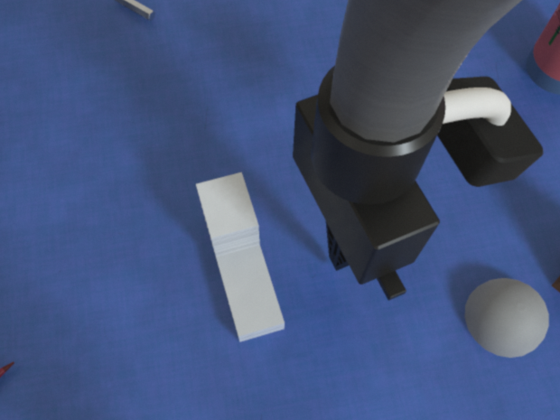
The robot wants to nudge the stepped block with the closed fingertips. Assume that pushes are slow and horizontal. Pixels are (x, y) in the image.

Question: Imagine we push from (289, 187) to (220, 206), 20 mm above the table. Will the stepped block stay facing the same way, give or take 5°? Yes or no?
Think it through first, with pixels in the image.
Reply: In the image, it goes mostly left.
The center of mass is at (235, 243).
The push's line passes above the center of mass.
Pushing left, above the center of mass, turns it counterclockwise.
Answer: No
